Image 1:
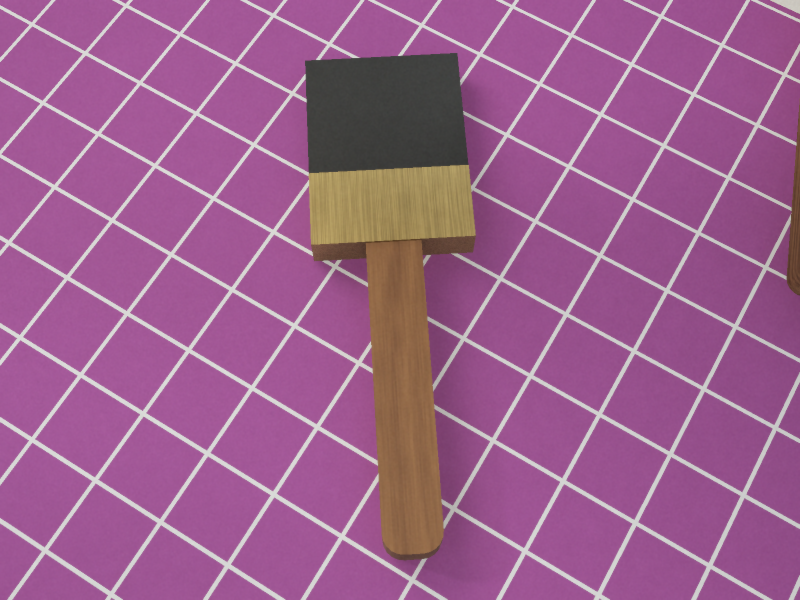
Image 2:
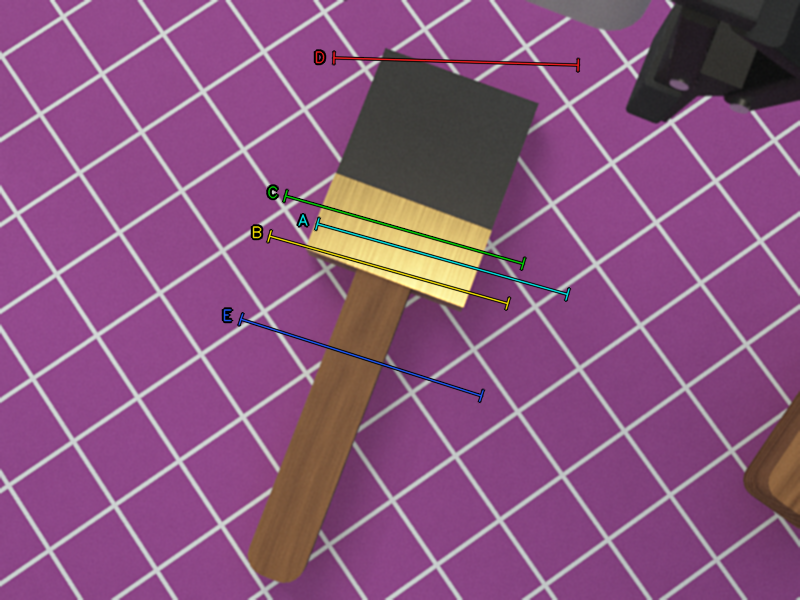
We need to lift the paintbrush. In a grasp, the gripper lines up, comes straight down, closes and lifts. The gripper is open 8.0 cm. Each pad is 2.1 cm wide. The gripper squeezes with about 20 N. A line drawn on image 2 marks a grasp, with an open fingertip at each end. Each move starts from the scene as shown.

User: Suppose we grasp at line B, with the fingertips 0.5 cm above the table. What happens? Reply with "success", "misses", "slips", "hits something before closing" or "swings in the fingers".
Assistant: success

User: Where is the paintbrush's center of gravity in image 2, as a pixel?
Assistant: (389, 267)

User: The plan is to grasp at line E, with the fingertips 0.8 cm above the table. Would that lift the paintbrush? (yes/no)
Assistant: yes

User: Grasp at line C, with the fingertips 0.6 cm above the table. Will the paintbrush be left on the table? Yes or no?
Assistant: No
